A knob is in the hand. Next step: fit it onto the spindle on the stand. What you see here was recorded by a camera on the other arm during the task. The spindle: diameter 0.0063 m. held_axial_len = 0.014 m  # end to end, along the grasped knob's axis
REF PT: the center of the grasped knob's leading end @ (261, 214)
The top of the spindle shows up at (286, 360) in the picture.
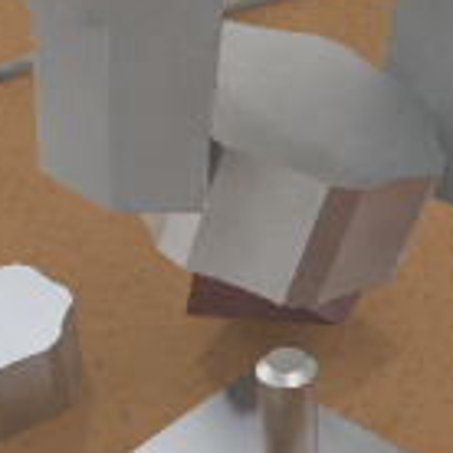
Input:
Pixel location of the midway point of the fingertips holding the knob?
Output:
(295, 189)
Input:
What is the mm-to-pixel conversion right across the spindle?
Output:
9.7
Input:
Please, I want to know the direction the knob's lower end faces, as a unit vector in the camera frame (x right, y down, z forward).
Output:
[-0.33, 0.66, 0.67]
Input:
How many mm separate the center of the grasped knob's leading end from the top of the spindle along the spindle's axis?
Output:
16 mm
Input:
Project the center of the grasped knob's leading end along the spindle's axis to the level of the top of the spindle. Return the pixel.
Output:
(268, 344)
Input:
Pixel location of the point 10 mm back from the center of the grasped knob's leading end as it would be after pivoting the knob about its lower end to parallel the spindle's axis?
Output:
(257, 125)
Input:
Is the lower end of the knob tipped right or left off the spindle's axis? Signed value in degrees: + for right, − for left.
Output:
-19.4
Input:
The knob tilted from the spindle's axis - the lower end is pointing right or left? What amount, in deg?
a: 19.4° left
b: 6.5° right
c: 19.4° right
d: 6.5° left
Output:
a
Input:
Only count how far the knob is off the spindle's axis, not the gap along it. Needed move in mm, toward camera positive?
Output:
3 mm
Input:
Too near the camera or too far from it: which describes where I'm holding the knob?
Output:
Too far from it.
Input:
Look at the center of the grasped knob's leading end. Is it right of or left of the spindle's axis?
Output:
left
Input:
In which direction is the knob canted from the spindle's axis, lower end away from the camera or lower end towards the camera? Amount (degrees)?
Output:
away, 1.4°
